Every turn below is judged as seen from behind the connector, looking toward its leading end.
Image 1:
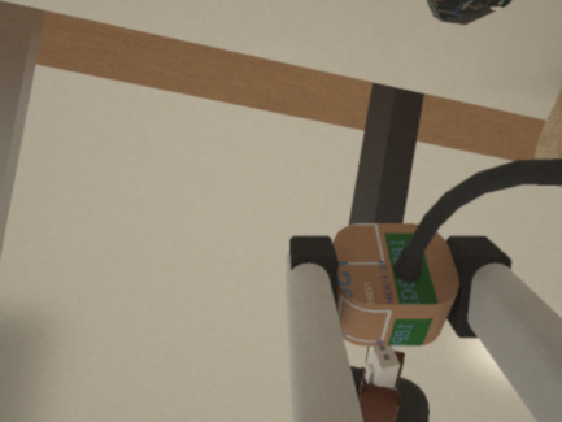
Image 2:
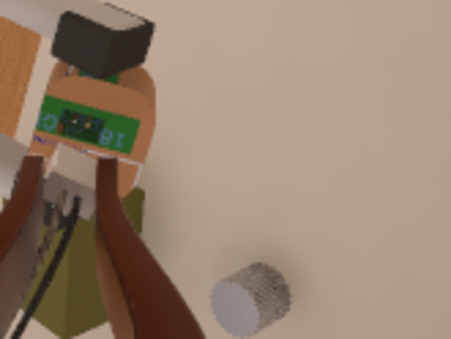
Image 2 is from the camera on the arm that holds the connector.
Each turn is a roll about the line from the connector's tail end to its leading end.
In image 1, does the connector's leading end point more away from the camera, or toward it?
toward
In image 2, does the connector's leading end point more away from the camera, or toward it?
away
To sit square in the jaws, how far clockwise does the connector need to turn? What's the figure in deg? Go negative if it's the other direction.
-28
